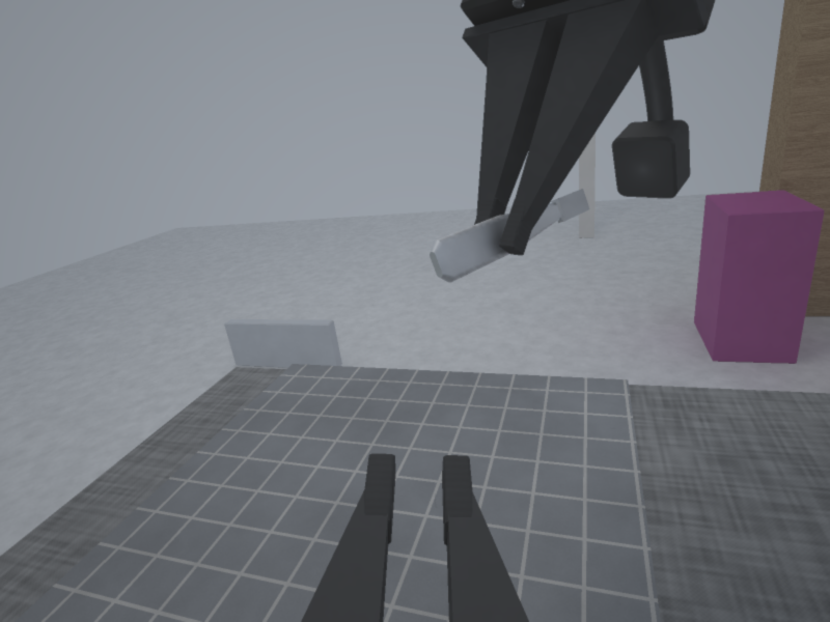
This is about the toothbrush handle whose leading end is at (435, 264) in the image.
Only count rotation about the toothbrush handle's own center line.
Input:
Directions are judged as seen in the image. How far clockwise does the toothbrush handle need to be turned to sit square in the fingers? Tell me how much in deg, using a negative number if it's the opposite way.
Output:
+19
